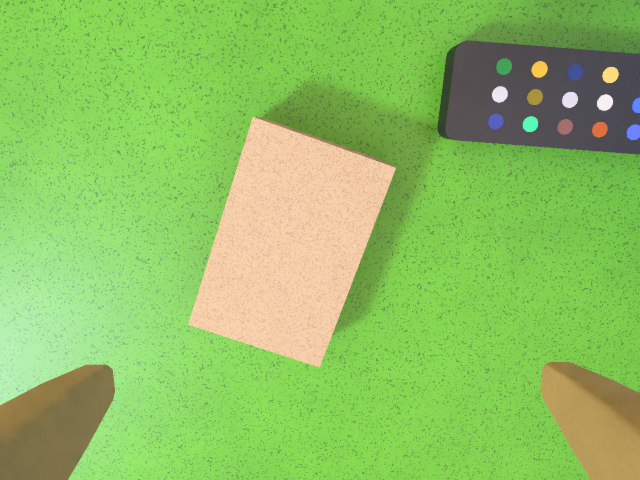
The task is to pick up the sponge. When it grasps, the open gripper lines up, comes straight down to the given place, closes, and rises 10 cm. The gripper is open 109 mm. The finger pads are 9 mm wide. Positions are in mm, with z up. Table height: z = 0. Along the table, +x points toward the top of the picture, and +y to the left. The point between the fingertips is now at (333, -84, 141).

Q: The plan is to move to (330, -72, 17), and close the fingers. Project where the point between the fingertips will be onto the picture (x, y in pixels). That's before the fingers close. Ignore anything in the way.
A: (301, 260)

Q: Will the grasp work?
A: Yes.
